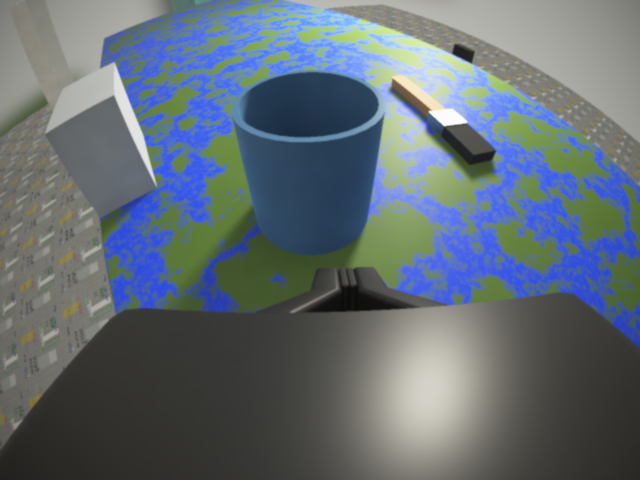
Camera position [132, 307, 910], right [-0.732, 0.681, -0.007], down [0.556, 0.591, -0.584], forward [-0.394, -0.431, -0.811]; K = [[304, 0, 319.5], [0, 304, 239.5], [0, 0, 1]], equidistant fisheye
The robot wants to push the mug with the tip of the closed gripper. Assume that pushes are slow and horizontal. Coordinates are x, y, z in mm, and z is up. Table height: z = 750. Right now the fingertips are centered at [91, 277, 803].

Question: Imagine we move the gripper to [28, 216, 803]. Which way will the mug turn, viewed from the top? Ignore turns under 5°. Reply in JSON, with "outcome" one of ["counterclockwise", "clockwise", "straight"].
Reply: {"outcome": "counterclockwise"}

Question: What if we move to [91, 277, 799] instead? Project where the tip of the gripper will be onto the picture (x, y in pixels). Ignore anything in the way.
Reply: [344, 299]

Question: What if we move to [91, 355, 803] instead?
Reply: [495, 427]
